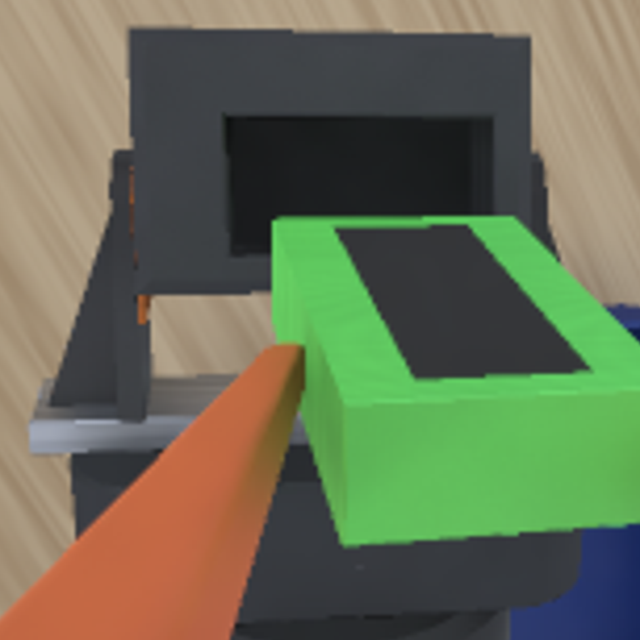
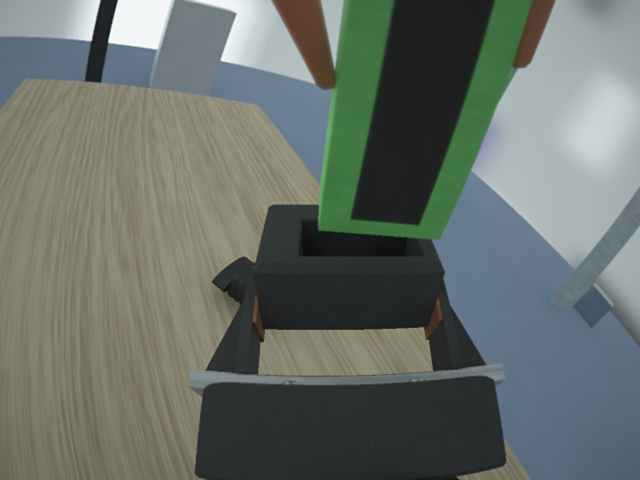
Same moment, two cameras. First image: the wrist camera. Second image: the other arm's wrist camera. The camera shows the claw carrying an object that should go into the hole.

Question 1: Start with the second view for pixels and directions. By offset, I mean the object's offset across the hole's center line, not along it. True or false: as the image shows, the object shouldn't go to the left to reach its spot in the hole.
False
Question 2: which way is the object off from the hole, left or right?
right
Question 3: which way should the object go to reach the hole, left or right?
left
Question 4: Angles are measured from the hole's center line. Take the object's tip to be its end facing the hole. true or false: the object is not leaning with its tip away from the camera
false
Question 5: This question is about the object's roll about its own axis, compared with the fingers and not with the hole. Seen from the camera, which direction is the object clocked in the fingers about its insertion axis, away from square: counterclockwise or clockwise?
clockwise
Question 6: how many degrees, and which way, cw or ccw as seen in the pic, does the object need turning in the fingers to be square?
3° ccw
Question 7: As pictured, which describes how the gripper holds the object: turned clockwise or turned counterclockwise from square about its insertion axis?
It's held turned clockwise from square.
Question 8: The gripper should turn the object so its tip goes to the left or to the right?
So the tip goes to the right.
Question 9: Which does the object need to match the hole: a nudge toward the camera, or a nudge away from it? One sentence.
It needs a nudge away from the camera.
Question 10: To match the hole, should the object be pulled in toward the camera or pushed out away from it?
Pushed out
